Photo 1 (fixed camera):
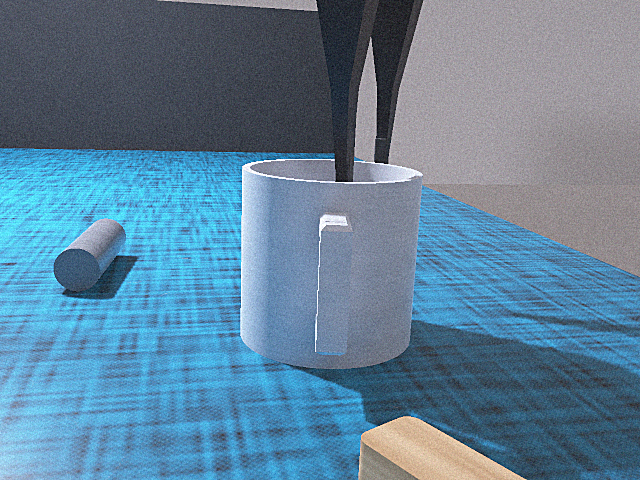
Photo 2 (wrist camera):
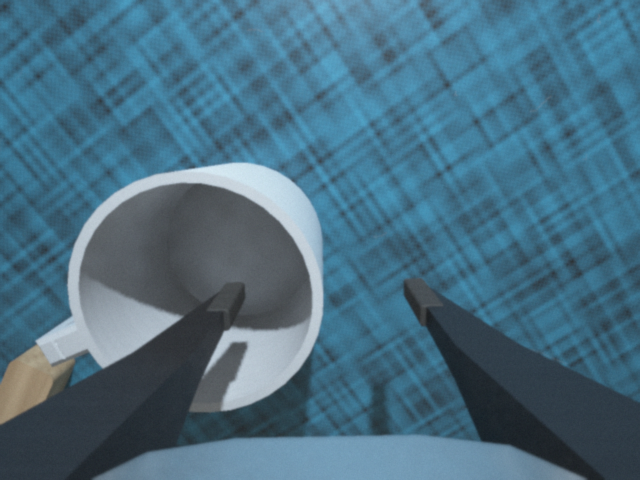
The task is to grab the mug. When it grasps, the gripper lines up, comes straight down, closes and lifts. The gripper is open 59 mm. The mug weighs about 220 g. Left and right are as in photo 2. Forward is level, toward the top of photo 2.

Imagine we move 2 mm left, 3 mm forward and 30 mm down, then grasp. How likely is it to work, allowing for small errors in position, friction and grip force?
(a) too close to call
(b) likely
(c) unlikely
b

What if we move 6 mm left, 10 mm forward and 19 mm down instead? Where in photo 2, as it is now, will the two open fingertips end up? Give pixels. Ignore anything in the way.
(239, 252) and (381, 249)

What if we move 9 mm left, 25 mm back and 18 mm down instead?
(233, 331) and (370, 328)
